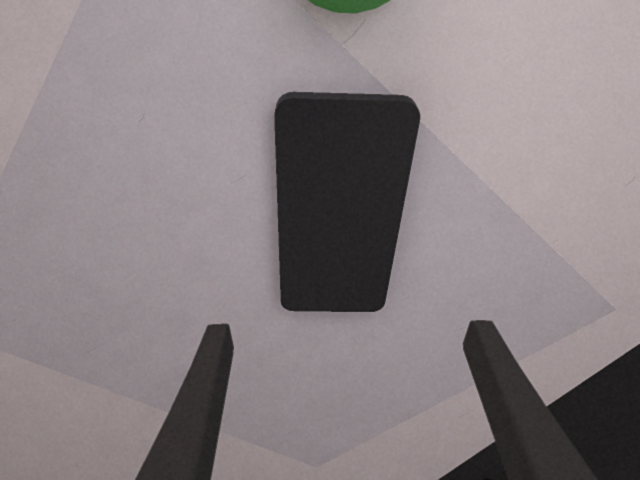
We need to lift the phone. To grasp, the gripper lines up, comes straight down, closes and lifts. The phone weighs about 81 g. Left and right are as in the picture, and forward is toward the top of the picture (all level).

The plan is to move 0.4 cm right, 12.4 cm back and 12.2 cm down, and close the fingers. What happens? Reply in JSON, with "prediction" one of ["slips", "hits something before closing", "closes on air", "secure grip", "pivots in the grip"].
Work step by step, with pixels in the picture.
Open fingertips: (285, 310) and (385, 308)
Their height above the table: 0.6 cm
Way in: a finger hits the phone at (285, 308).
Answer: {"prediction": "hits something before closing"}

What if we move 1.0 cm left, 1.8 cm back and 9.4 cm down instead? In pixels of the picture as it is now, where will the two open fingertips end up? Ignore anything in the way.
(243, 209) and (384, 208)

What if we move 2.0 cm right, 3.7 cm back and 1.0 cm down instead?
(300, 376) and (489, 373)

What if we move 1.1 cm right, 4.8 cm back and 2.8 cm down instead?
(281, 355) and (448, 353)

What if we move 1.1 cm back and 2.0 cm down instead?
(243, 310) and (443, 308)

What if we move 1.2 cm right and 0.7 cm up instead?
(268, 355) and (513, 351)

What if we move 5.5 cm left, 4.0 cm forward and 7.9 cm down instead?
(108, 112) and (292, 110)

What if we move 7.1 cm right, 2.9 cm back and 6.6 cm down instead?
(410, 261) and (561, 259)

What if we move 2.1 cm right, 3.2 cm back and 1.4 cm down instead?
(302, 359) and (490, 357)
